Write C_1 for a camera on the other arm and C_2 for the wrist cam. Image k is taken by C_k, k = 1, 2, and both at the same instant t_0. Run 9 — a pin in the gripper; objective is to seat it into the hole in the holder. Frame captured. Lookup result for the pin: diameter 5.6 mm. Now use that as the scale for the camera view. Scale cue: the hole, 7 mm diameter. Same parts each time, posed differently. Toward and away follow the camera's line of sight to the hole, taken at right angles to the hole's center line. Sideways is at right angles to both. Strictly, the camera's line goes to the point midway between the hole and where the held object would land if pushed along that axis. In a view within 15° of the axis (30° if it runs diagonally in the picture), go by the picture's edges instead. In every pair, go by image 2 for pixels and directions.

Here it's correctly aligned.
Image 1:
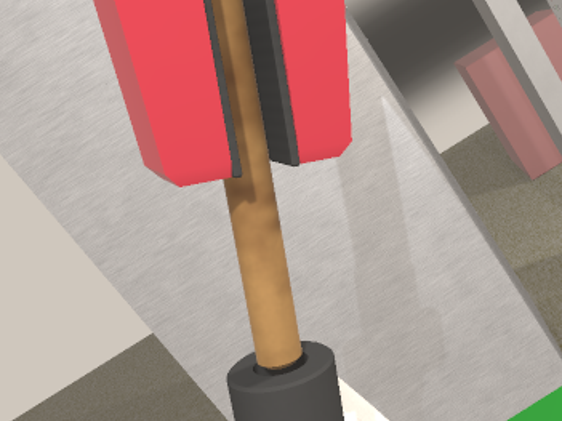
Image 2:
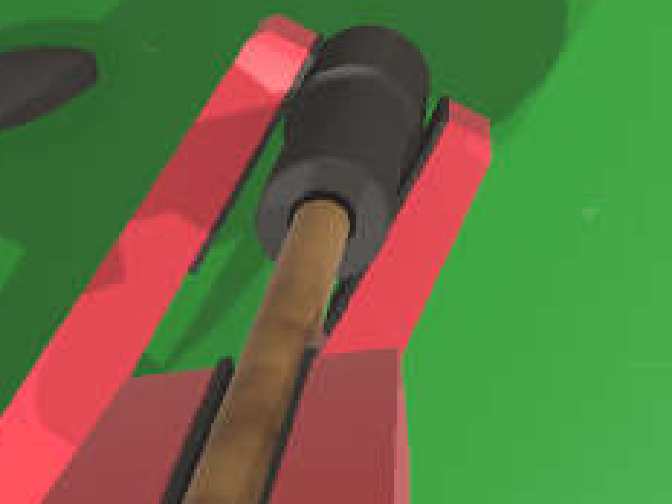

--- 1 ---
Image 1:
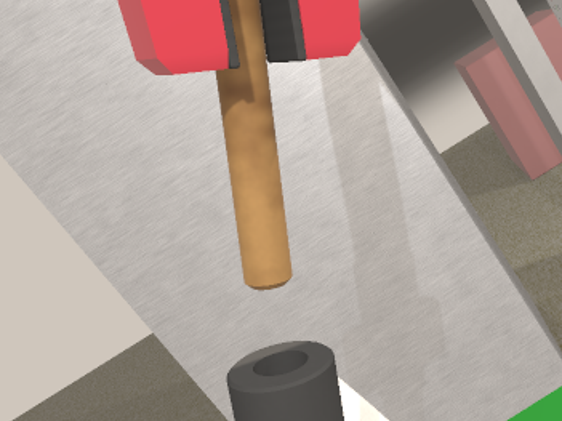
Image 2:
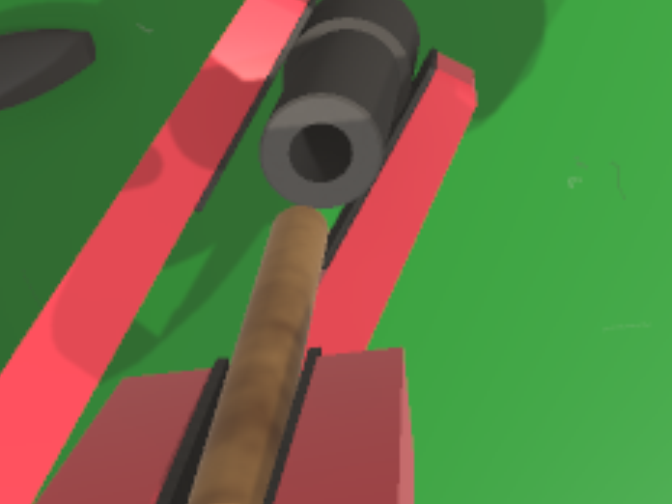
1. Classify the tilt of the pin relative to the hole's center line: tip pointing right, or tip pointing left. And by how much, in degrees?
Left, 2°
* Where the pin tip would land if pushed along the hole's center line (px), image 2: (317, 179)

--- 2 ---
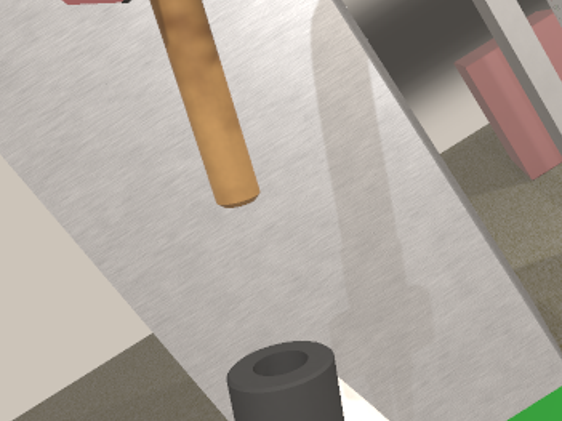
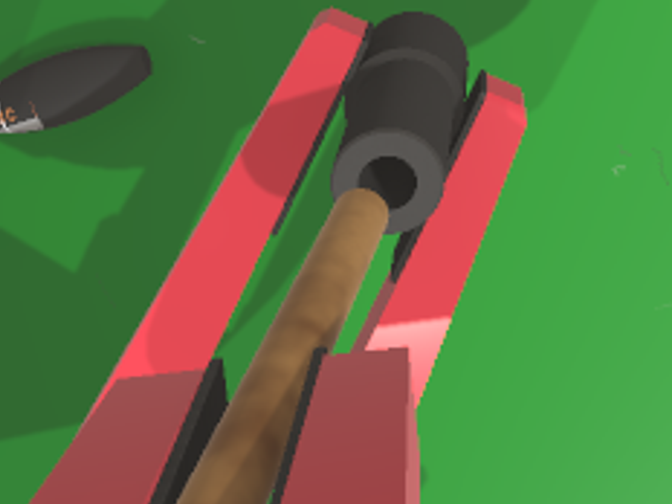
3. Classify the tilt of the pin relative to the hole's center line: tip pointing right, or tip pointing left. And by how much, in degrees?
Right, 6°
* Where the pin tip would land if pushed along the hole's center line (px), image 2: (383, 127)

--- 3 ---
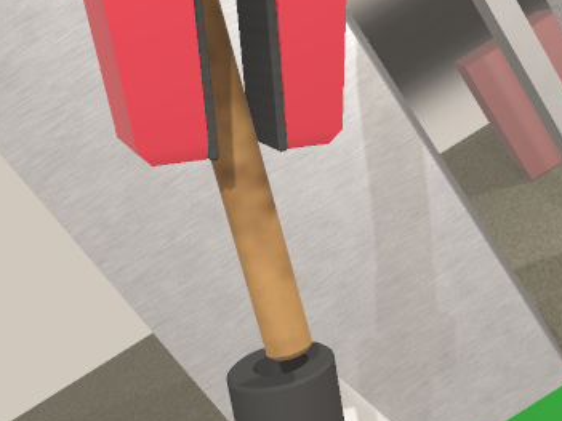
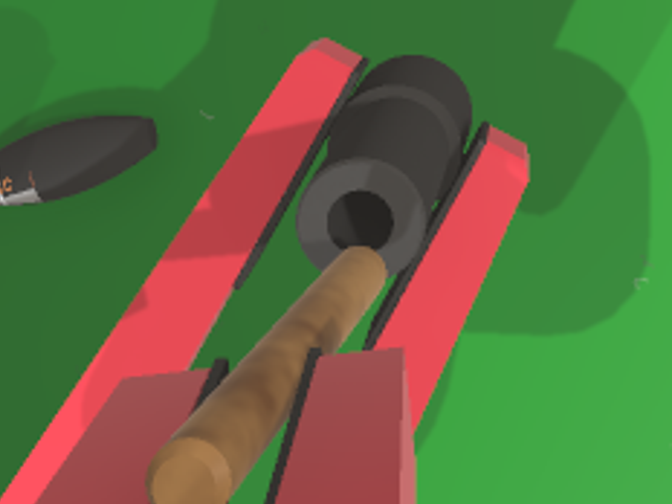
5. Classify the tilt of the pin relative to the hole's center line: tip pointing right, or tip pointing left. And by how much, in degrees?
Right, 6°
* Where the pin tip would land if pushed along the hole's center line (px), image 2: (365, 261)

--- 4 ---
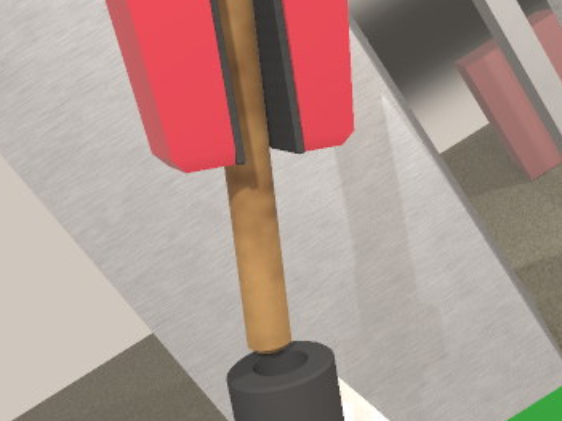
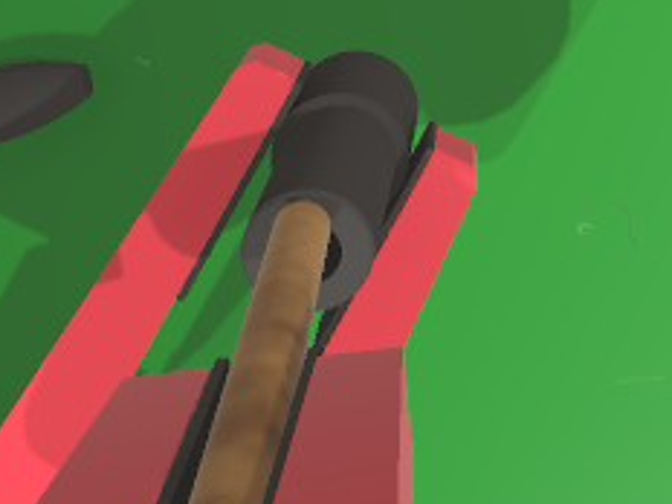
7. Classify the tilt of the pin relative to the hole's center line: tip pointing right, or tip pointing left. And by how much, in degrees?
Left, 3°
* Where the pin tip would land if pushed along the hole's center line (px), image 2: (304, 220)

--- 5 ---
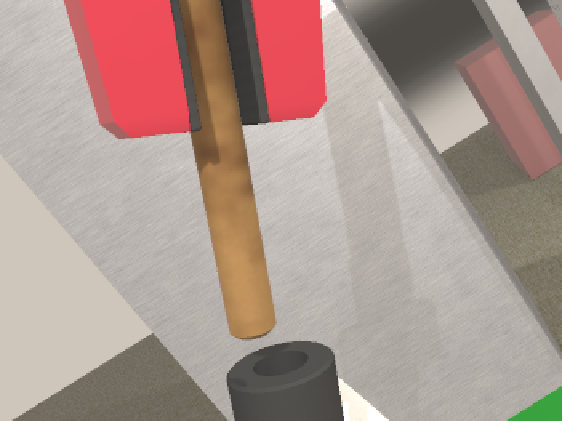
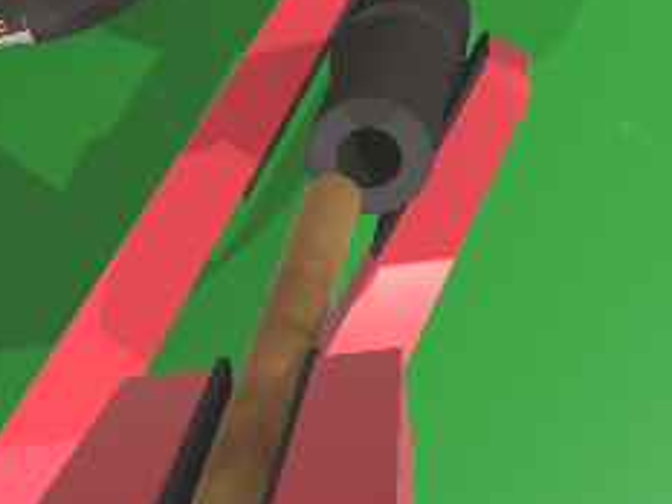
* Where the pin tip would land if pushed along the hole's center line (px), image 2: (343, 167)
